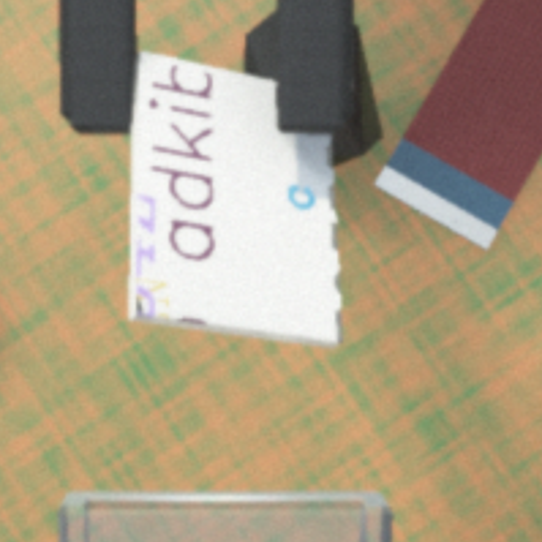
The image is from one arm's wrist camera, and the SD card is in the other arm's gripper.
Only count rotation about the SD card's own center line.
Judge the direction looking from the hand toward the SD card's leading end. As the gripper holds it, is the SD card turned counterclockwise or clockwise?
counterclockwise
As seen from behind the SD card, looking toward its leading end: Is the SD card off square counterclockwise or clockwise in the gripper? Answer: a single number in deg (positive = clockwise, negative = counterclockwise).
-22
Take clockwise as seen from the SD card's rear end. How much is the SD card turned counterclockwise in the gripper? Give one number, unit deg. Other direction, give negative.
22
